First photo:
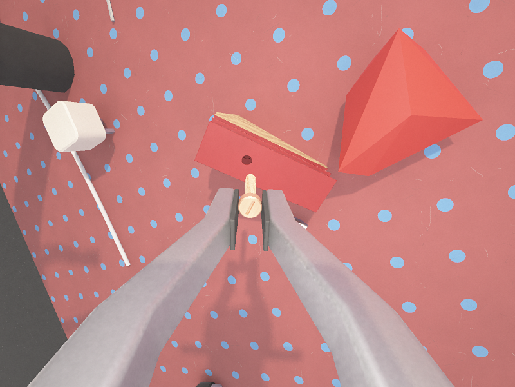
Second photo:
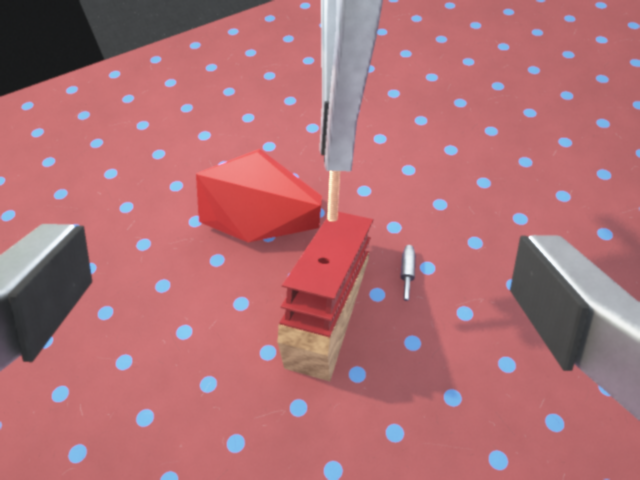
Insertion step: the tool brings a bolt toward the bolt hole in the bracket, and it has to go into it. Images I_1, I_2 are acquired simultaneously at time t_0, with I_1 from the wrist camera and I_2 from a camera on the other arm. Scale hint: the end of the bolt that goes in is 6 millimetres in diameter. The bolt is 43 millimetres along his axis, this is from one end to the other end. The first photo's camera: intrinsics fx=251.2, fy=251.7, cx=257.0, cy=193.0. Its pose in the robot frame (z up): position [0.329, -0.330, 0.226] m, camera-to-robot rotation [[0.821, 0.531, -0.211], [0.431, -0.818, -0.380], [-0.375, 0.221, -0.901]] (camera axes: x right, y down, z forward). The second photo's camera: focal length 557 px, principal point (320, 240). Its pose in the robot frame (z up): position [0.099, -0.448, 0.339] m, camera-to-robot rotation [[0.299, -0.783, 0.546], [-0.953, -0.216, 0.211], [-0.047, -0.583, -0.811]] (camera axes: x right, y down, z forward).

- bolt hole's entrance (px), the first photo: (246, 160)
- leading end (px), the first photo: (250, 178)
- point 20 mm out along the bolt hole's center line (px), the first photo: (246, 170)
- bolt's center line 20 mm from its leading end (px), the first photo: (250, 190)
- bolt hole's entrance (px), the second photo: (323, 260)
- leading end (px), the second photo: (332, 219)
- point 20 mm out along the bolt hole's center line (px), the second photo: (327, 231)
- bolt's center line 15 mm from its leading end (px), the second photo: (333, 195)
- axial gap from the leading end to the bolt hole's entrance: 27 mm
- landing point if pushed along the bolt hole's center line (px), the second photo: (328, 258)
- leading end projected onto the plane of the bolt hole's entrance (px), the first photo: (250, 164)

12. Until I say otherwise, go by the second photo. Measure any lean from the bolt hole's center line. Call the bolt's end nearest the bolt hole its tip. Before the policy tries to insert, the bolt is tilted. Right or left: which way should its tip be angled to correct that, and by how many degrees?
Left, 2.8 degrees

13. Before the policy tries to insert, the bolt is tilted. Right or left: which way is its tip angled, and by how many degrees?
Right, 2.8 degrees

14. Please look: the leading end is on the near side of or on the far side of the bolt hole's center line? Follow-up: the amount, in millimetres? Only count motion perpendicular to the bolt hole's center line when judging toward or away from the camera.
3 mm to the far side

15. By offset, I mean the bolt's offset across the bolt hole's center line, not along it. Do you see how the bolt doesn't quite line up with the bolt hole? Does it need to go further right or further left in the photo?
It needs to go further left.
